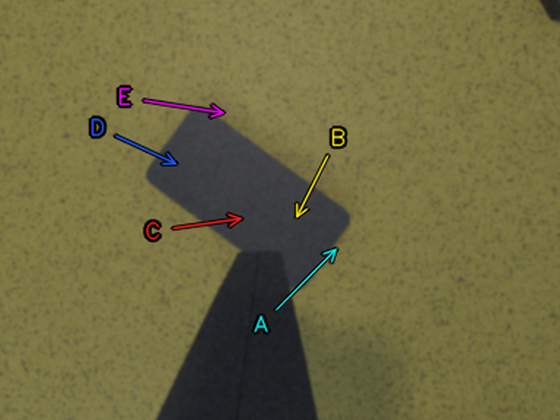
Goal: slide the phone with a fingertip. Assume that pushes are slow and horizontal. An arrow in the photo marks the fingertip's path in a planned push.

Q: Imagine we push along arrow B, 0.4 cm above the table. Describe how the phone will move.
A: It slides, and turns clockwise by about 20° (seen from above).
